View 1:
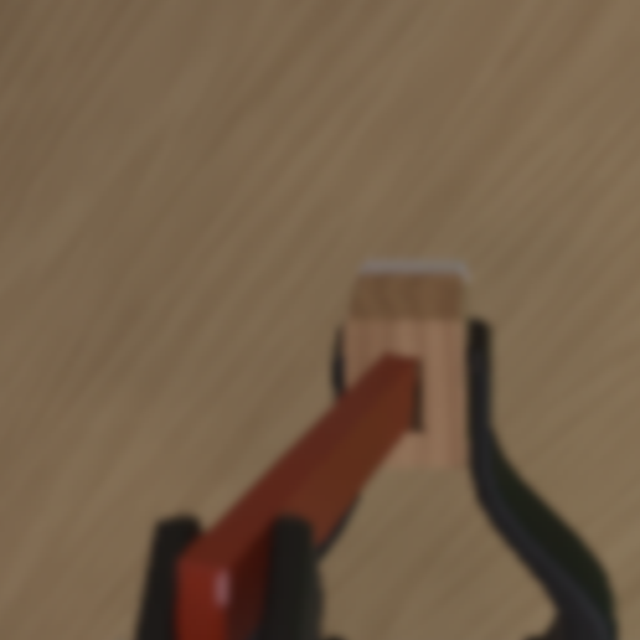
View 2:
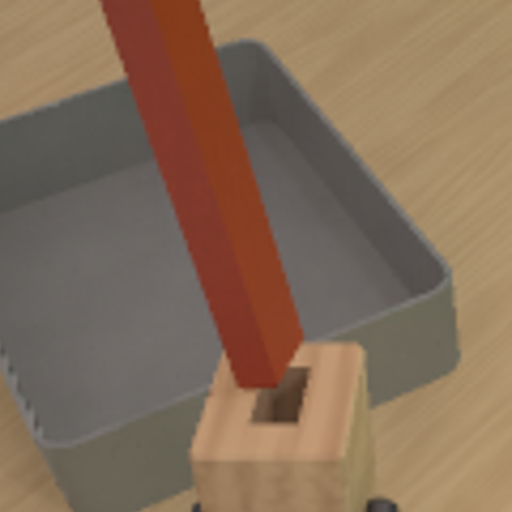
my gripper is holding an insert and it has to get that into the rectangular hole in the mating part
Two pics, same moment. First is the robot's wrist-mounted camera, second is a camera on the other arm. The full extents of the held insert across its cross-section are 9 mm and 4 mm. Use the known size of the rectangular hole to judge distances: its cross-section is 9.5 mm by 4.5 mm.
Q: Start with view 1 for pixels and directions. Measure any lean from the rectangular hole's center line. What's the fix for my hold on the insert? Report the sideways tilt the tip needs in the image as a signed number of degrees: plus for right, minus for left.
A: -11°
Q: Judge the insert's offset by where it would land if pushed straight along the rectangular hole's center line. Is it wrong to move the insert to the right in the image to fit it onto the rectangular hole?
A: No
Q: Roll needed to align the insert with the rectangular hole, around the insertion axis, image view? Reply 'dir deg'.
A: ccw 7
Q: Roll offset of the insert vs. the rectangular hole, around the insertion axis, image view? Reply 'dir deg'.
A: cw 7
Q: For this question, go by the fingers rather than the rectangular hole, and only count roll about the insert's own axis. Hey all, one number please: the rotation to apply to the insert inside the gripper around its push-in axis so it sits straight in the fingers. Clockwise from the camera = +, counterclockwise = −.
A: -8°
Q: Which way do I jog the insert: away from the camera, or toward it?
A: away
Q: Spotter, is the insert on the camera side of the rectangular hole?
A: Yes
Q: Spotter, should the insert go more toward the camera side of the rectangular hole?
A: No
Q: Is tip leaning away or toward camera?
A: away
